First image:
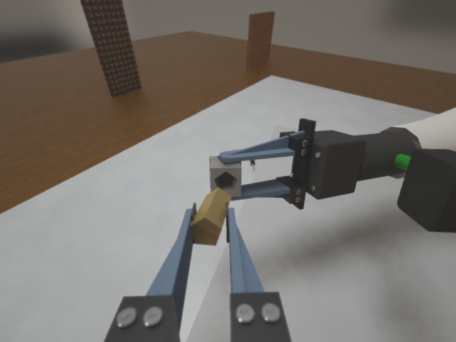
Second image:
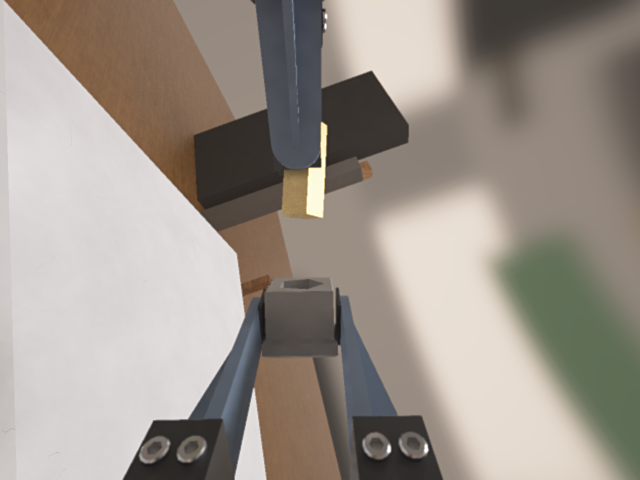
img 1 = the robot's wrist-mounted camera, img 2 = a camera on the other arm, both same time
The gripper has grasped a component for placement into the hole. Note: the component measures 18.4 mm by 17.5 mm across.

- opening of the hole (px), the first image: [225, 182]
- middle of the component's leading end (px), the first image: [218, 199]
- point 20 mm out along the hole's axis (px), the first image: [226, 193]
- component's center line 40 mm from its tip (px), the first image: [206, 230]
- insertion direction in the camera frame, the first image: [-0.02, -0.37, 0.93]
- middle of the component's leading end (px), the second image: [300, 216]
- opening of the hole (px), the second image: [300, 283]
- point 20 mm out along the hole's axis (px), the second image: [299, 238]
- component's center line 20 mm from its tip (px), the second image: [302, 172]
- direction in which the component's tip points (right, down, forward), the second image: [-0.05, 1.00, -0.07]
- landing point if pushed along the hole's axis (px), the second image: [302, 281]
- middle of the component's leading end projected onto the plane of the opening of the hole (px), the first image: [219, 182]
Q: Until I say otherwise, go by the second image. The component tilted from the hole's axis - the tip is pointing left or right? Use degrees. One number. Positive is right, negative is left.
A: -4
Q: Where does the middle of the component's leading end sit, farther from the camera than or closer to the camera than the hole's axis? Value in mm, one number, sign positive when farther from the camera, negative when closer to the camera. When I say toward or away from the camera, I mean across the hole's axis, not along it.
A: +5.4
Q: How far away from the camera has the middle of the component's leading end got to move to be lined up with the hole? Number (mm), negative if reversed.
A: -5.4
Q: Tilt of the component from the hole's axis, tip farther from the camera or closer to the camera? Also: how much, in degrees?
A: closer, 9°
